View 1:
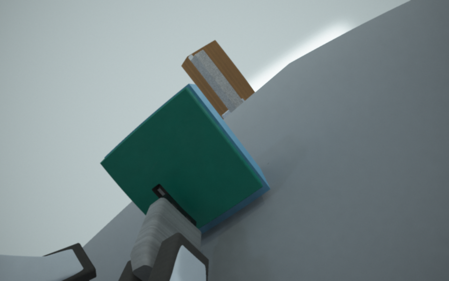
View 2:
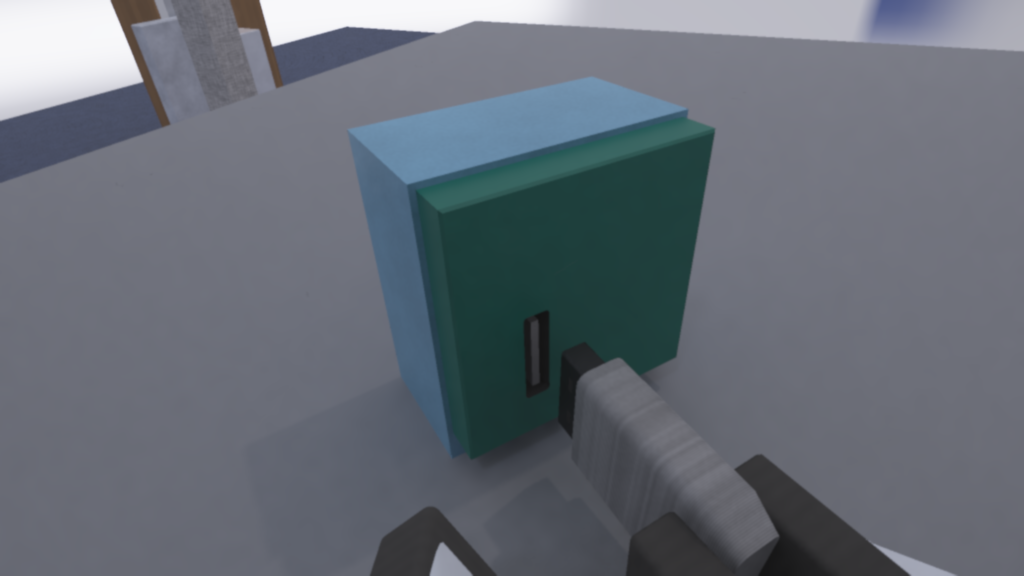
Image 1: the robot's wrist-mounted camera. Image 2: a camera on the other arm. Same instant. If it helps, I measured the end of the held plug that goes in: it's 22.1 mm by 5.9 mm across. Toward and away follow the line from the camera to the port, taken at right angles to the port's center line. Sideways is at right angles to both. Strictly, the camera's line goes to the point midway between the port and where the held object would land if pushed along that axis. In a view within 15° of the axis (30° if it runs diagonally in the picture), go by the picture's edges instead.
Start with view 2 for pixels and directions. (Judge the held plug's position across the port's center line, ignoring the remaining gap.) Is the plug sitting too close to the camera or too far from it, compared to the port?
Too far

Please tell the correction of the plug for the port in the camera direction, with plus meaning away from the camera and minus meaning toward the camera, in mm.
-6 mm

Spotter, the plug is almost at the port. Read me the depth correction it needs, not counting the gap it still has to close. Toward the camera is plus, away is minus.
+6 mm

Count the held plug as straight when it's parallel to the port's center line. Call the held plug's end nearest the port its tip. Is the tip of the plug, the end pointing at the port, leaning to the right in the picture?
Yes

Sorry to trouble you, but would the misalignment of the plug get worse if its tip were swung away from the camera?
No

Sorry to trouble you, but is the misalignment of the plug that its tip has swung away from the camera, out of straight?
No

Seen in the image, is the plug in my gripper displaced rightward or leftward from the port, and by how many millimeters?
Rightward, 1 mm

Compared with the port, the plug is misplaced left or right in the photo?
Right

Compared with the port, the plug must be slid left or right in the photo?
Left
